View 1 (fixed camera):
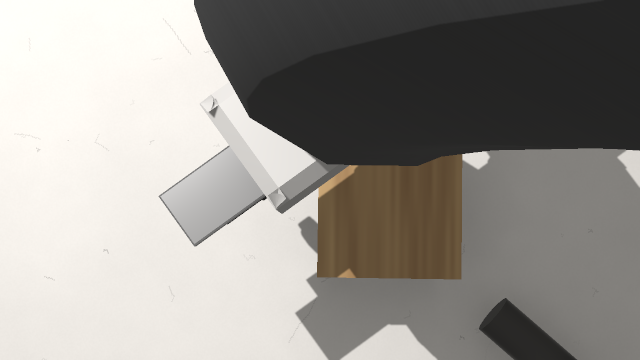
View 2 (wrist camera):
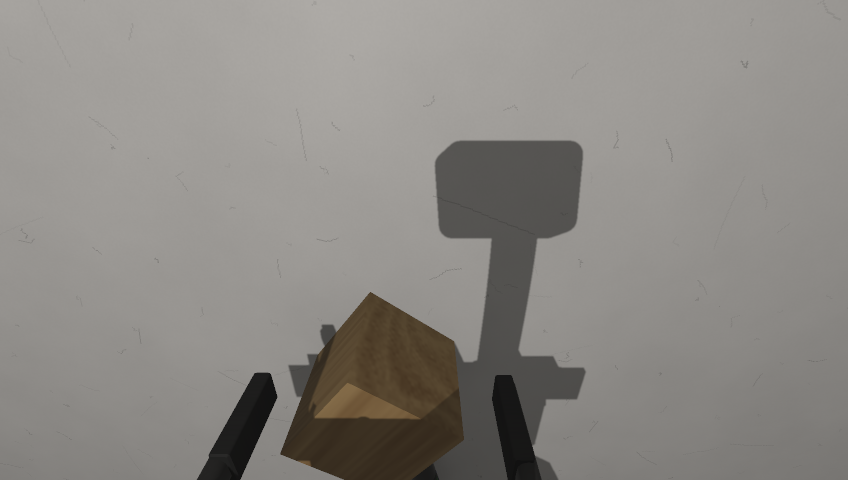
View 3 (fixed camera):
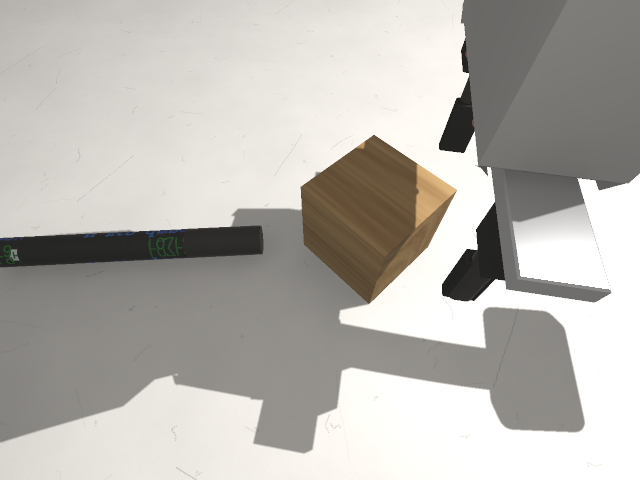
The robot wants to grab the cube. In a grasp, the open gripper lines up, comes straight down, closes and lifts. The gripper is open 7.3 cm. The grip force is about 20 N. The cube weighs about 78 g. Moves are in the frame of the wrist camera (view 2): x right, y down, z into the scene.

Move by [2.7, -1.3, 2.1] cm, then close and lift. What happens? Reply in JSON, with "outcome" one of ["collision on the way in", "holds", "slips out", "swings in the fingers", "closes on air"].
{"outcome": "collision on the way in"}

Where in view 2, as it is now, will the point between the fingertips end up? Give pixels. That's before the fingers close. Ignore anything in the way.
[457, 331]

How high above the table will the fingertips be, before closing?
2.6 cm
